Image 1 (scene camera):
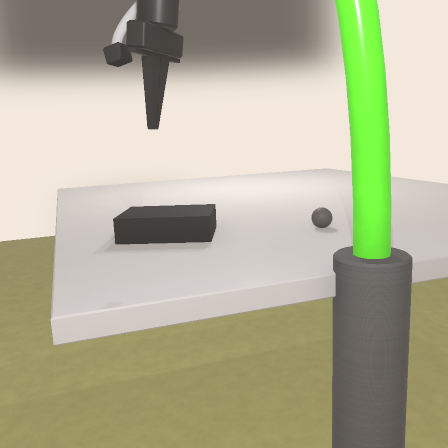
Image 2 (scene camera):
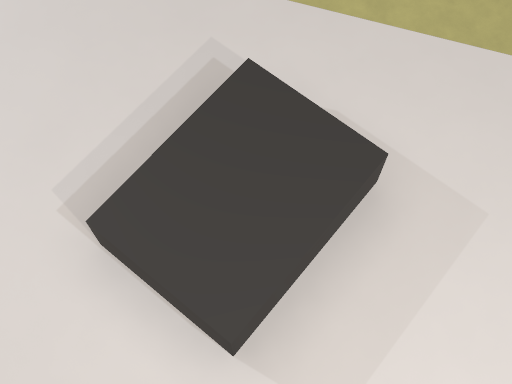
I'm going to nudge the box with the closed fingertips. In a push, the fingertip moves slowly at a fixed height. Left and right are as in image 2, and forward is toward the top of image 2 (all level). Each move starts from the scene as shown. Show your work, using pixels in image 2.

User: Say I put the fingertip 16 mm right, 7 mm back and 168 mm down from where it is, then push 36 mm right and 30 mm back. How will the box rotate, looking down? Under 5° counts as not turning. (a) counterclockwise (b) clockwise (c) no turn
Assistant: Center of mass: [241, 200]
Path: [152, 140] to [203, 179]
The line of the push goes through the center of mass.
That leaves almost no lever to turn it.
Answer: c

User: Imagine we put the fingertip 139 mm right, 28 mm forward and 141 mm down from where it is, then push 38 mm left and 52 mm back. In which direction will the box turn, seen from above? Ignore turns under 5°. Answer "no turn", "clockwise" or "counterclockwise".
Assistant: Center of mass: [241, 200]
Path: [333, 76] to [278, 143]
Looking along the push, its line passes 1 mm right of the center of mass.
That leaves almost no lever to turn it.
Answer: no turn

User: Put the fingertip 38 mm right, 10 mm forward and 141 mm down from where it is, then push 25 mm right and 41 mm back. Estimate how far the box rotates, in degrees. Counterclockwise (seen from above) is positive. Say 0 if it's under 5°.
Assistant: Center of mass: [241, 200]
Path: [181, 97] to [218, 153]
Looking along the push, its line passes 2 mm left of the center of mass.
That leaves almost no lever to turn it.
Answer: 0
